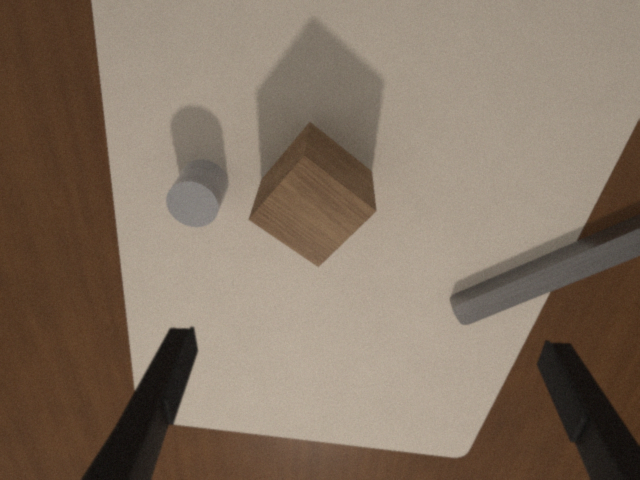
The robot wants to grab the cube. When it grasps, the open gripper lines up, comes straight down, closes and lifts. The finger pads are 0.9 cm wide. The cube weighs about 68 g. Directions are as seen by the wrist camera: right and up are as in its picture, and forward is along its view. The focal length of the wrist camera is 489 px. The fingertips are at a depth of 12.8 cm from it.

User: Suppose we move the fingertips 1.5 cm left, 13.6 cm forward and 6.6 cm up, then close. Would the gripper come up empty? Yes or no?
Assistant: Yes
